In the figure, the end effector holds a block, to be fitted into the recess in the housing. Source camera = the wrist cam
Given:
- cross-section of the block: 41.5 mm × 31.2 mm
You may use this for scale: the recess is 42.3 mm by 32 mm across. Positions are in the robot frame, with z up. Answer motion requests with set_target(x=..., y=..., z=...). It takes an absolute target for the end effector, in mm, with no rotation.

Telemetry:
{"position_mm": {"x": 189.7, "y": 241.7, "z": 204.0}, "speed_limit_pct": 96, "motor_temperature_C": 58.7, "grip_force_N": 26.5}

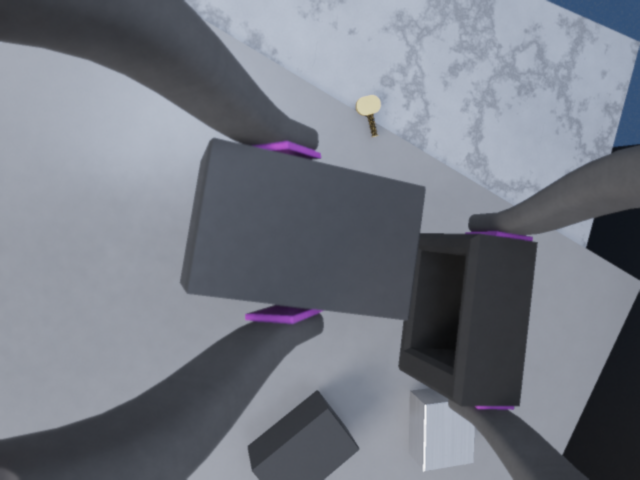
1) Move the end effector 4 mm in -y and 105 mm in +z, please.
set_target(x=189.7, y=237.7, z=309.0)
